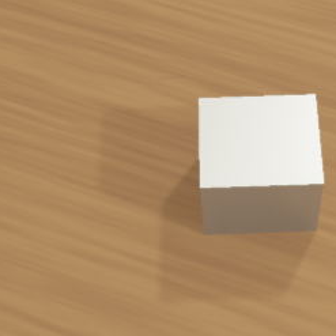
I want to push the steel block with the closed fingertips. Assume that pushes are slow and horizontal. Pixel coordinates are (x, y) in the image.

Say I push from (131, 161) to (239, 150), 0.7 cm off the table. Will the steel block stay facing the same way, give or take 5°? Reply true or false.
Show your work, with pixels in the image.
In the image, it goes mostly right.
The center of mass is at (258, 166). Projected to the push's height, it's at (258, 176).
The push's line passes above the center of mass.
Pushing right, above the center of mass, turns it clockwise.
Answer: false
